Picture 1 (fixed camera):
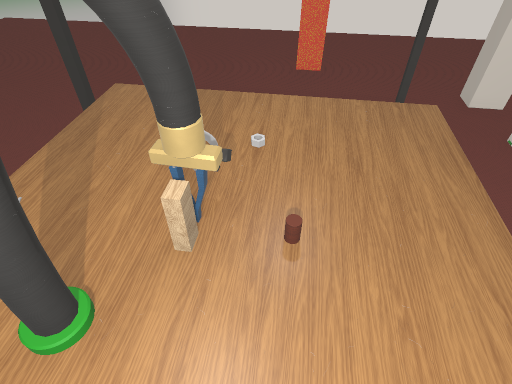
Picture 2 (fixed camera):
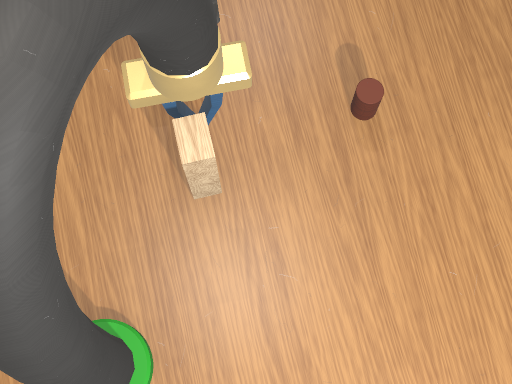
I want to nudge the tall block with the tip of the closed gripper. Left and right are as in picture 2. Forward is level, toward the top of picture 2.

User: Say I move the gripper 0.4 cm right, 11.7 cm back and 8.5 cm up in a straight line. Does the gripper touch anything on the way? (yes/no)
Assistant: yes
